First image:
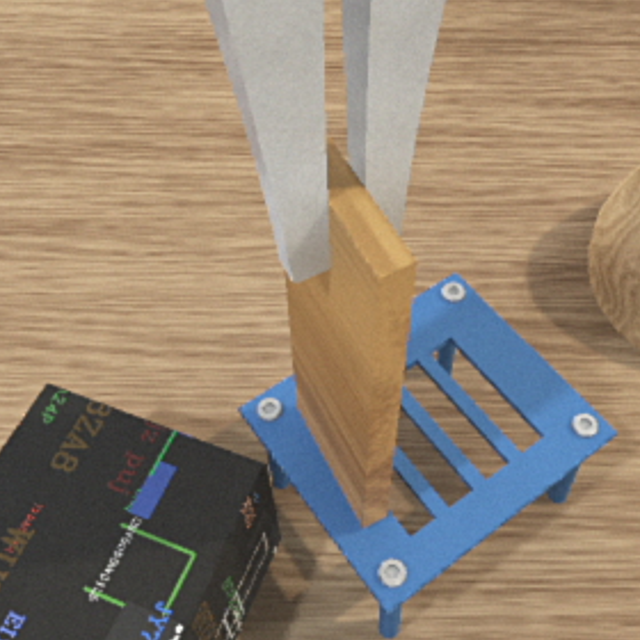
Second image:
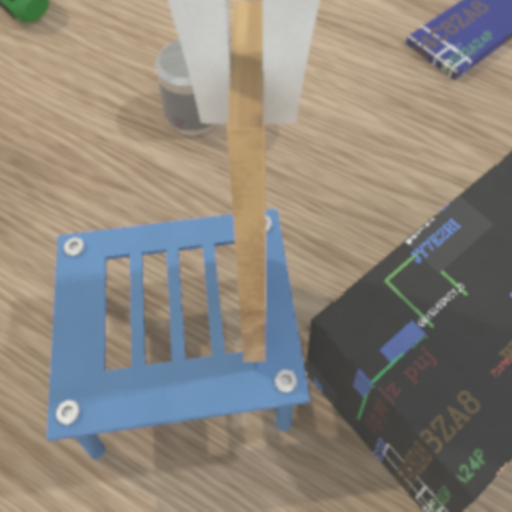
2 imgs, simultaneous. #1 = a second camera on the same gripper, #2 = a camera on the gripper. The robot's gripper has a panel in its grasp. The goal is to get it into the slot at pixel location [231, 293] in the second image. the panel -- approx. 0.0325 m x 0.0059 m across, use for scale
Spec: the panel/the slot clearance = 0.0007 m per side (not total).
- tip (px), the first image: [339, 459]
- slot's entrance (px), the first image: [376, 468]
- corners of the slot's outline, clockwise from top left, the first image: [320, 423], [345, 406], [436, 517], [410, 537]
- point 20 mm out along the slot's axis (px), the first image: [377, 427]
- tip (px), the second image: [255, 305]
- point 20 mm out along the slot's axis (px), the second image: [228, 262]
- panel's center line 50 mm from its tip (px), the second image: [252, 205]
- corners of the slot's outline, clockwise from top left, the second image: [213, 243], [238, 240], [251, 350], [225, 354]
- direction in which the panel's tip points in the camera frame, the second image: [0.00, 0.67, 0.74]
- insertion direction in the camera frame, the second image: [0.00, 0.63, 0.78]
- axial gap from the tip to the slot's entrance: 3.0 mm
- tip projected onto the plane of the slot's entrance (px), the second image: [255, 309]
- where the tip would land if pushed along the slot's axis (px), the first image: [340, 465]

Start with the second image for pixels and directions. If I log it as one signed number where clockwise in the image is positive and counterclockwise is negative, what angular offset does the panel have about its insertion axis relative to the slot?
8°

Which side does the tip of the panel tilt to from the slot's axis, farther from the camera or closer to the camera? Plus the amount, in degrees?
closer, 3°

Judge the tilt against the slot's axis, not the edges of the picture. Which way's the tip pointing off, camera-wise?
Toward the camera.

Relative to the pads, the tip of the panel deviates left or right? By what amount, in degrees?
0°

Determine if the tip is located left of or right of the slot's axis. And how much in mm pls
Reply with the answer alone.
right, 6.5 mm

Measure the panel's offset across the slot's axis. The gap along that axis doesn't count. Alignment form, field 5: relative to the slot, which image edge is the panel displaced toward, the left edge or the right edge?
Right edge

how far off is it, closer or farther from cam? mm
closer, 5.2 mm

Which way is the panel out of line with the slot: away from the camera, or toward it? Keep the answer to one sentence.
It is out of line toward the camera.

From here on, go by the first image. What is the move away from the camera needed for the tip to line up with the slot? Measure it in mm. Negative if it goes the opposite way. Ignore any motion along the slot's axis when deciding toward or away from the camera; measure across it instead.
-0.9
